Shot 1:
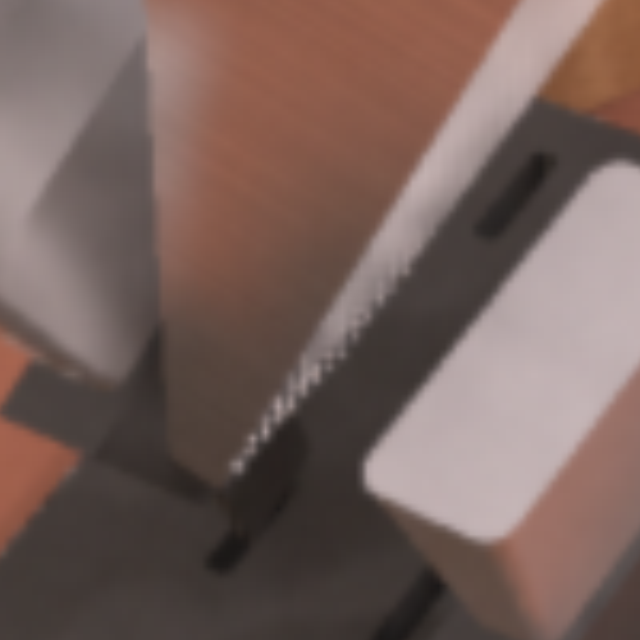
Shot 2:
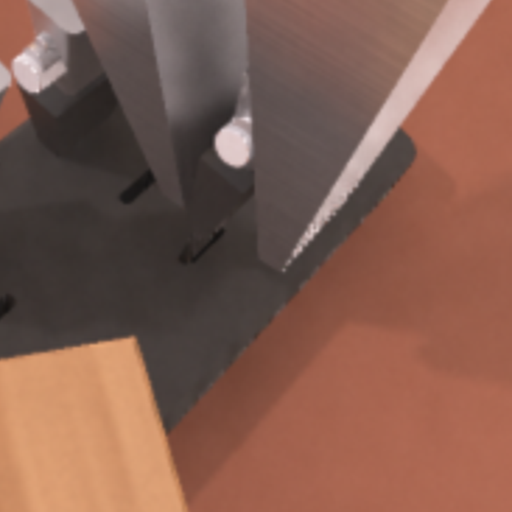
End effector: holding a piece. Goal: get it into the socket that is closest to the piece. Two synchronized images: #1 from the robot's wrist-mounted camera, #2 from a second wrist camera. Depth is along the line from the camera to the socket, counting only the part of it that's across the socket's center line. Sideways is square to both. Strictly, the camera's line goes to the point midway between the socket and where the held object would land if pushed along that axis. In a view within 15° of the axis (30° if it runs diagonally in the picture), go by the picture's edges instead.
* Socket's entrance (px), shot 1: (252, 524)
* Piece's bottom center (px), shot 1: (275, 490)
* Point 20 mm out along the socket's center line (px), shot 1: (189, 333)
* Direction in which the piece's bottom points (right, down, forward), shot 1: [0.31, 0.32, 0.89]
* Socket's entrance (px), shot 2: (204, 242)
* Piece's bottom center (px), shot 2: (194, 249)
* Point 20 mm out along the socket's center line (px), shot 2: (240, 173)
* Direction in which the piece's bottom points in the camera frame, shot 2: [-0.43, 0.43, 0.79]
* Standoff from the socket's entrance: 0.9 mm
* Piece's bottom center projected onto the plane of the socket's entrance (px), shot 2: (193, 251)
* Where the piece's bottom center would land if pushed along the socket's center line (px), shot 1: (277, 497)
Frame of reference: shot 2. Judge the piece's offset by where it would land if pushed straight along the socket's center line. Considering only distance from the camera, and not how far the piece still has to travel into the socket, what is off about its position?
It is too close to the camera
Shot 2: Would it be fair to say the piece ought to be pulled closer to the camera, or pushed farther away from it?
pushed
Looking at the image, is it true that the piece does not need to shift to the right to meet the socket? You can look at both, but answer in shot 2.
No
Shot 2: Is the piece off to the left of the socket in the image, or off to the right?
It's off to the left.
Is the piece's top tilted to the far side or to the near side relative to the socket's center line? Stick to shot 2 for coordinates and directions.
Far side
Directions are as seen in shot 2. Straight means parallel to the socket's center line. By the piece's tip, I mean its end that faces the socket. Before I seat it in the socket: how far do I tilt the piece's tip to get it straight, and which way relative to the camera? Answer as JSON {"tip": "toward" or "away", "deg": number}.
{"tip": "away", "deg": 10}
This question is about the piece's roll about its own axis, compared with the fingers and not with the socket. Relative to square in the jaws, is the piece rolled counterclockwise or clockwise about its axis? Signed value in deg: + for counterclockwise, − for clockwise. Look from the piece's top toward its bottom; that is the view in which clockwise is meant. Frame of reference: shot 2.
6
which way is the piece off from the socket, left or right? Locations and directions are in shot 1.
right
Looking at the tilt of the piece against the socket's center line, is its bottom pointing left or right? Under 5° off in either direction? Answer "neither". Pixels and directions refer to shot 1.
Right
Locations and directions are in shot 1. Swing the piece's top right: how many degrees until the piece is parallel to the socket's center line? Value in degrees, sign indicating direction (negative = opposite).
8
